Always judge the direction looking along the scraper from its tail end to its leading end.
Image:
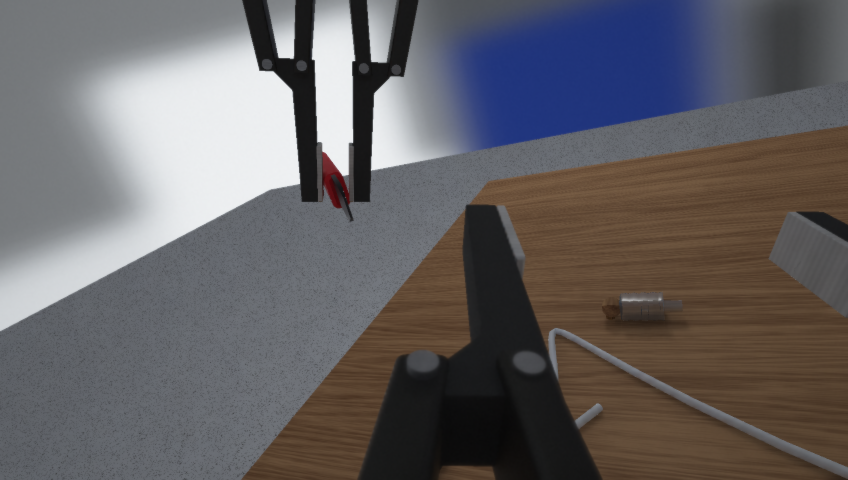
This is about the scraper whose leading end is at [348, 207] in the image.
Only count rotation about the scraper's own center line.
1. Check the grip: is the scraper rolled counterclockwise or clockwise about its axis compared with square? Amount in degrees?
clockwise, 18°

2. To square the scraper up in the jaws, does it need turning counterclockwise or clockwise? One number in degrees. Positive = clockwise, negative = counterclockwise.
-18
